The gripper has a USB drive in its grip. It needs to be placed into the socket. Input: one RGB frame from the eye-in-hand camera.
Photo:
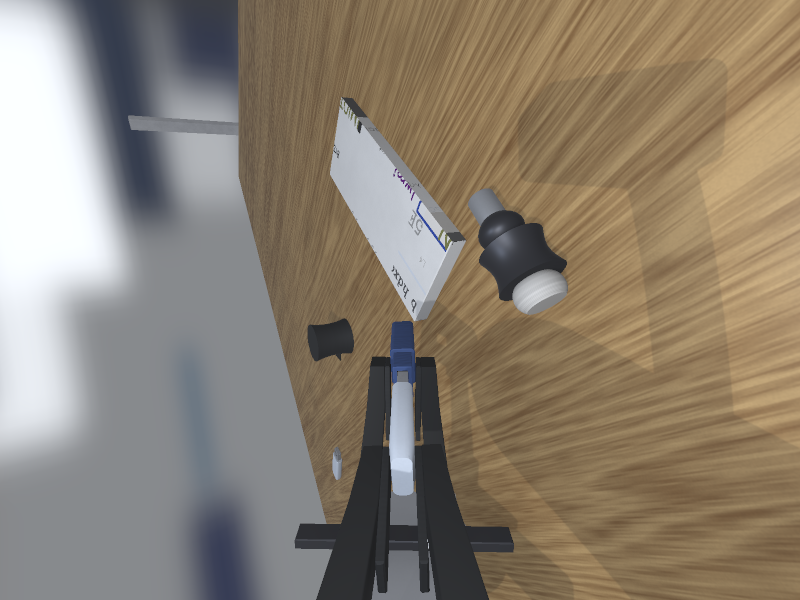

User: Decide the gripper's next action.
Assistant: It's lined up and straight, so slide it straight in.

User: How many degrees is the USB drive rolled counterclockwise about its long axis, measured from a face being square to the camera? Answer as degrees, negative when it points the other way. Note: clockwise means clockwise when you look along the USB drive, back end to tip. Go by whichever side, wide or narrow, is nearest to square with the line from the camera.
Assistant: 3

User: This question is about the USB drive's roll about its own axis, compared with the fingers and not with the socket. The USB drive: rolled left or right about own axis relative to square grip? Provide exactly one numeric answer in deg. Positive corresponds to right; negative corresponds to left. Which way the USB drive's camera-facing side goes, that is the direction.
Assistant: 0
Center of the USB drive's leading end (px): (403, 383)
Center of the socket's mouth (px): (403, 383)
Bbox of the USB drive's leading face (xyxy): [397, 371, 408, 395]
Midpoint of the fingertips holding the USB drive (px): (402, 458)
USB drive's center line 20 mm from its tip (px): (402, 413)
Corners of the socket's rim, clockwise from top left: (396, 370), (408, 370), (409, 394), (398, 395)
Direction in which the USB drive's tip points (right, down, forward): [0.03, -0.35, 0.94]
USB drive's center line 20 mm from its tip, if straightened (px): (403, 413)
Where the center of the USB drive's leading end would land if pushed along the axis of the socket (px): (403, 383)
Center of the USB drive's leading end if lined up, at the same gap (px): (403, 383)
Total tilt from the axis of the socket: 0°
